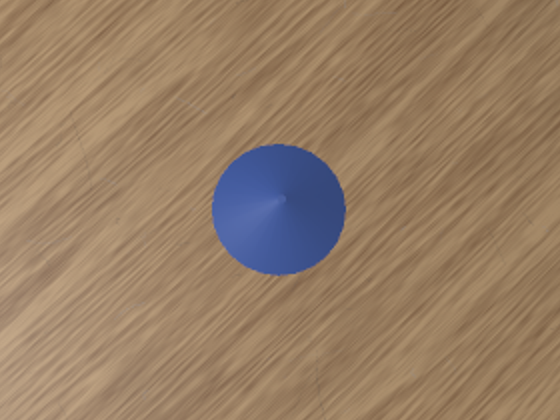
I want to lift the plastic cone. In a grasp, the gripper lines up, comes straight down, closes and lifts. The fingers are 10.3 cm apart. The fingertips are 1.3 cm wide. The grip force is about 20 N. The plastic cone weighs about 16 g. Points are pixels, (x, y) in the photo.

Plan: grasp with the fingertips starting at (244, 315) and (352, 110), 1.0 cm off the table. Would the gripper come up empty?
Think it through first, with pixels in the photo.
Way in: clear.
The fingers overlap it by 0.7 cm from their tips.
They meet a corner or a slope.
That's too steep for friction to hold.
Answer: Yes.
